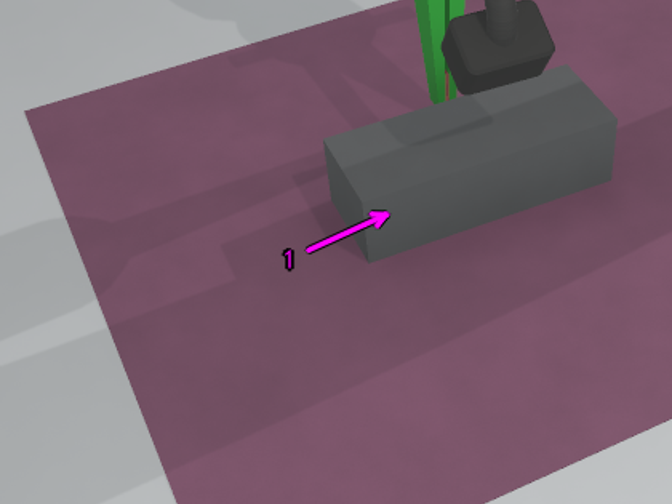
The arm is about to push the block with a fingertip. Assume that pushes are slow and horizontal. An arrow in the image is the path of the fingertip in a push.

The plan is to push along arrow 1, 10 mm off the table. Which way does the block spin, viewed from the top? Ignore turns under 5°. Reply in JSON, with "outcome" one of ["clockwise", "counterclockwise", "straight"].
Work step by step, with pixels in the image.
The push goes from (308, 250) to (386, 214).
In the image, it goes mostly right.
The center of mass is at (471, 160). Projected to the push's height, it's at (471, 175).
The push's line passes through the center of mass.
Pushing right, through the center of mass, slides it with almost no turn.
Answer: {"outcome": "straight"}
